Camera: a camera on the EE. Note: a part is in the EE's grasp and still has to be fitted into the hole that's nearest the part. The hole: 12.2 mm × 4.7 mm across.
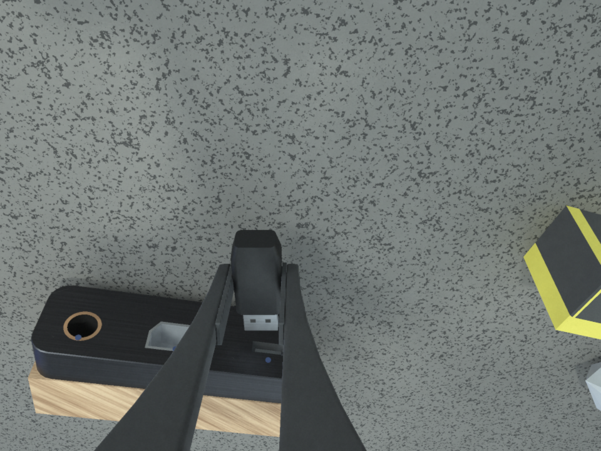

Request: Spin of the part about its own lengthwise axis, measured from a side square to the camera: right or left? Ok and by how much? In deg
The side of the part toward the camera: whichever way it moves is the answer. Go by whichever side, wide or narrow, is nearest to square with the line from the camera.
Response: 6° left

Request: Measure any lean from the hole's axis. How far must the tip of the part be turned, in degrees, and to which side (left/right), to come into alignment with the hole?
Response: 12 degrees, left
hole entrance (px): (268, 348)
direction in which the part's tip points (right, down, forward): [0.00, 0.75, 0.66]

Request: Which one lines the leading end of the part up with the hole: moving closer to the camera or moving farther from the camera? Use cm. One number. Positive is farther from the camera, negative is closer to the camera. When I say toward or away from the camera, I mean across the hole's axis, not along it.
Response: -0.25
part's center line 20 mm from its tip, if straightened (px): (270, 289)
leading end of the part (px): (261, 325)
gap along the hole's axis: 0.85 cm
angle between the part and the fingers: 71°
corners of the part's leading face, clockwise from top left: (245, 320), (278, 320), (278, 330), (244, 330)
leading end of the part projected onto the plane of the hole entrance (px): (257, 339)
